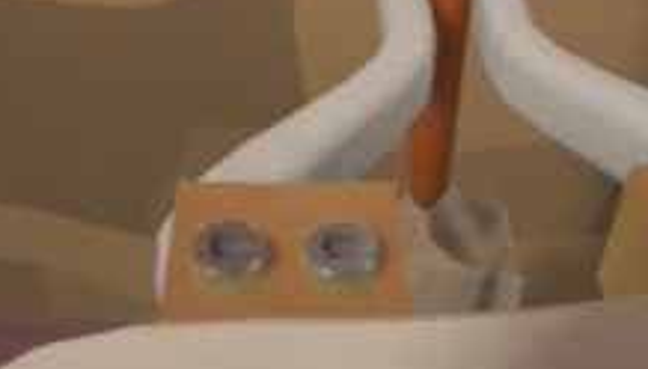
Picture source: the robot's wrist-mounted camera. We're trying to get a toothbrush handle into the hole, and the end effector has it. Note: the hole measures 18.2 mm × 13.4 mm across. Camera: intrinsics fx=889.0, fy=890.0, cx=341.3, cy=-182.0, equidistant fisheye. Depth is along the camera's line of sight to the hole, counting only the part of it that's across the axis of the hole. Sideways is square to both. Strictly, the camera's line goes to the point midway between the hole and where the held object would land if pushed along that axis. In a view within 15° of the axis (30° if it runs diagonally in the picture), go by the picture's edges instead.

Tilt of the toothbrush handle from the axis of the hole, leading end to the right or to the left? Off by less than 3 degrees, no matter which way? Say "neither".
right
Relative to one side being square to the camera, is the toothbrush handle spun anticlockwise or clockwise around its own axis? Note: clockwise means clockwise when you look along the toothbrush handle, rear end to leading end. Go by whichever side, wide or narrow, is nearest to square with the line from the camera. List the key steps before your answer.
Across its leading end, its midline runs from [411, 193] to [435, 192]
Square to the camera, that would run from [411, 191] to [436, 193]
So it's rolled about 11° anticlockwise
So: anticlockwise
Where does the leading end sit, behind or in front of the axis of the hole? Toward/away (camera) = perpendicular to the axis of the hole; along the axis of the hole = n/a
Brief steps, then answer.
Leading end at [423, 192], hole at [467, 228]
Gap along the axis ≈ 10.3 mm
Pushed straight in, it lands at [399, 242]
Its miss has a component of 41.8 px toward the viewer
Scale that way ≈ 3.87 px/mm
Offset = 41.8 / 3.87 = 10.8 mm
So: in front
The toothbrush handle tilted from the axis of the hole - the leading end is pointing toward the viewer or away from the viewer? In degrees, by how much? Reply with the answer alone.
13 degrees away
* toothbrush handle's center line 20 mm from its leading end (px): [435, 87]
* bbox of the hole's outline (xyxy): [426, 191, 508, 268]
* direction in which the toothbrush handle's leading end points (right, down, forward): [-0.02, 0.92, 0.38]
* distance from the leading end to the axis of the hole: 13.6 mm
